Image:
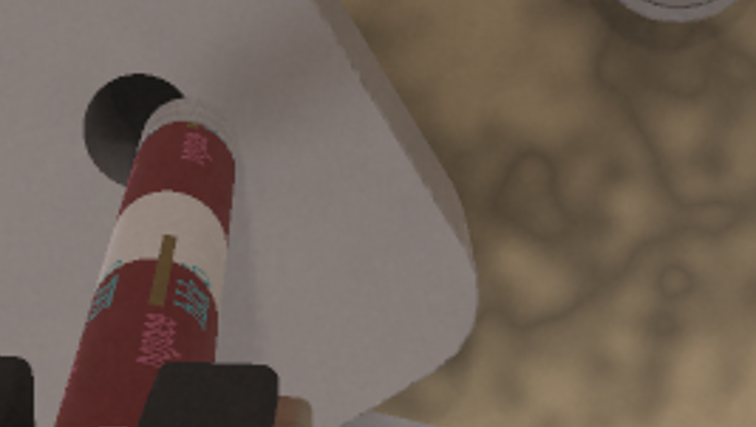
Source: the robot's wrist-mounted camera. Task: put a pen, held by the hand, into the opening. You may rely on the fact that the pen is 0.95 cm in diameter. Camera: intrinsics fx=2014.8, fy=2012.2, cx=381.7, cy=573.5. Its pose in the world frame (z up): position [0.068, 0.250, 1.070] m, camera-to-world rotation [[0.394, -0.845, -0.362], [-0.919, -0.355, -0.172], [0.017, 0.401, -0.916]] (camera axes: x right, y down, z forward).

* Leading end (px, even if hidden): [190, 143]
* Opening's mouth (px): [140, 132]
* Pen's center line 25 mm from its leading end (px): [176, 210]
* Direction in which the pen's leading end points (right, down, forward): [-0.04, -0.43, 0.90]

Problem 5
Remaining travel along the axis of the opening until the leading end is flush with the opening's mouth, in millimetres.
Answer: Hard to tell from nearly end-on: about 0 to 20 mm. A side view would help.
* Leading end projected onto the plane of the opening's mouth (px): [193, 133]

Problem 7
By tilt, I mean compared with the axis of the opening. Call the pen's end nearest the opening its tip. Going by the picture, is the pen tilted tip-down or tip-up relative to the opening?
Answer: tip-up

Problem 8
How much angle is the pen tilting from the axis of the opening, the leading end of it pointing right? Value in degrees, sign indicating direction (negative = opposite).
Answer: -1.2

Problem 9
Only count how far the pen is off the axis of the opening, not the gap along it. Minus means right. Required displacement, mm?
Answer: 5.3 mm

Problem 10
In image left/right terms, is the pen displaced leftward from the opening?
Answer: No

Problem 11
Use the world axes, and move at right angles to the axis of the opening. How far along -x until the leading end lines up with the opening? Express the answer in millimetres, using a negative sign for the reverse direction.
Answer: +2.0

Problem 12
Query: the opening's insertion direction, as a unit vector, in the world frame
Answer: [0.00, 0.00, -1.00]

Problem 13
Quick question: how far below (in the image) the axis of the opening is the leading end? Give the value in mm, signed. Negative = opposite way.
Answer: +0.1

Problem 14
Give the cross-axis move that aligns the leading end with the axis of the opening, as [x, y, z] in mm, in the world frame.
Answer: [-2.0, 5.0, 0.0]
